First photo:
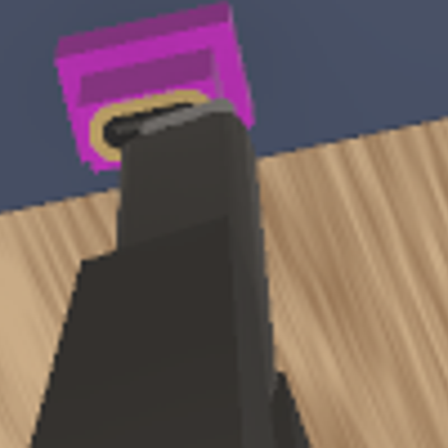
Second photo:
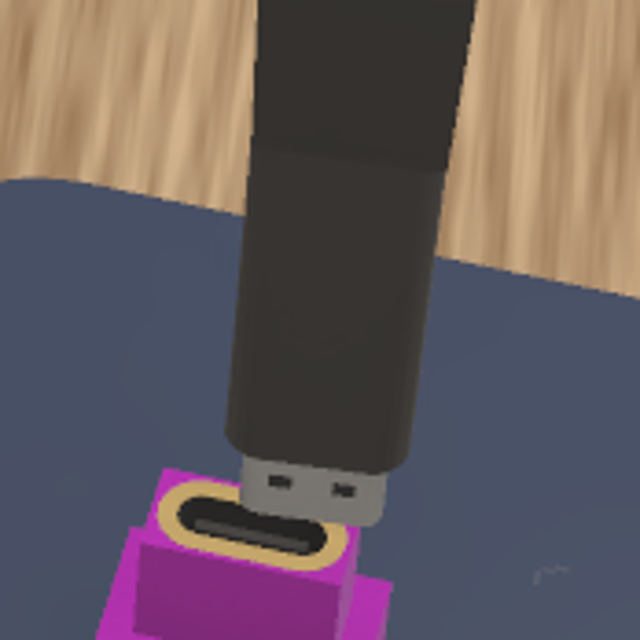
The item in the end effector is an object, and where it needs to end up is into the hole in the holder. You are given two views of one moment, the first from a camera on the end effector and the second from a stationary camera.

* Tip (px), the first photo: x=187, y=120
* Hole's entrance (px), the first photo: x=153, y=125
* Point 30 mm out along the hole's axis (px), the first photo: x=144, y=280
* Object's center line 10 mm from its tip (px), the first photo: x=188, y=171
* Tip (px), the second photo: x=310, y=506
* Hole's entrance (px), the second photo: x=252, y=526
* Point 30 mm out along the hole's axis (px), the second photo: x=290, y=157
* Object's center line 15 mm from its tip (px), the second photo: x=329, y=335
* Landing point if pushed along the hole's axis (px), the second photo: x=307, y=530
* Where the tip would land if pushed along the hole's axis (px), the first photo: x=187, y=111
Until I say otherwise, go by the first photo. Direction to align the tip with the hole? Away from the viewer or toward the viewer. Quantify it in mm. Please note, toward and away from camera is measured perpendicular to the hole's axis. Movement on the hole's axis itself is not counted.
1.4 mm away
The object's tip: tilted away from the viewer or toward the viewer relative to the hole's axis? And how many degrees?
2 degrees toward
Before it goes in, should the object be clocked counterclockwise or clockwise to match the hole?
clockwise
